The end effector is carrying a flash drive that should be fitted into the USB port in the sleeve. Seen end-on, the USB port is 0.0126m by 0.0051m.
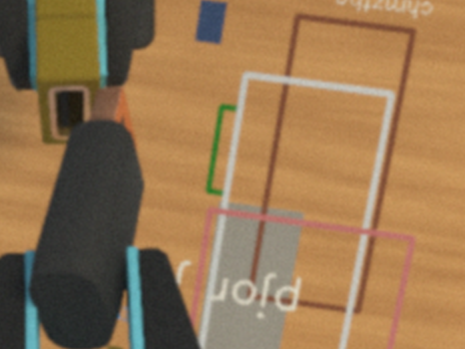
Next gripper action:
Swing the flash drive's rear end 11° right and 18° farther from the camera, pivoting on its tip. Roll it 15° clockwise, as seen from its rear end. Move the flash drive 8.2 mm left and 6.3 mm farther from the camera. Then guide it straight in.
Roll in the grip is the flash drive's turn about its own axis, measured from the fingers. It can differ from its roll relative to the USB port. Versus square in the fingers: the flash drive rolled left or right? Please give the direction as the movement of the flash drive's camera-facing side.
Left
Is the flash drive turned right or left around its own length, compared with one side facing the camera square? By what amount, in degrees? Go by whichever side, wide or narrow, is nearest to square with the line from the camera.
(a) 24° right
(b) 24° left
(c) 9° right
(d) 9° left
b
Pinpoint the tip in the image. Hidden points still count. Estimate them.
(117, 117)
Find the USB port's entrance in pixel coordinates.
(70, 113)
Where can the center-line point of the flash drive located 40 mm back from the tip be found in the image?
(77, 285)
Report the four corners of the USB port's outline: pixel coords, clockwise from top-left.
(53, 90), (83, 89), (84, 135), (57, 136)
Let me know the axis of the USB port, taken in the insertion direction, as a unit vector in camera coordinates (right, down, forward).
[-0.04, -0.92, 0.40]
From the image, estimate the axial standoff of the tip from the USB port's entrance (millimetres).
6.3 mm
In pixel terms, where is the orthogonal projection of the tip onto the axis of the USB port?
(71, 142)
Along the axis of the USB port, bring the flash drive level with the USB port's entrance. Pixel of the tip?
(115, 88)
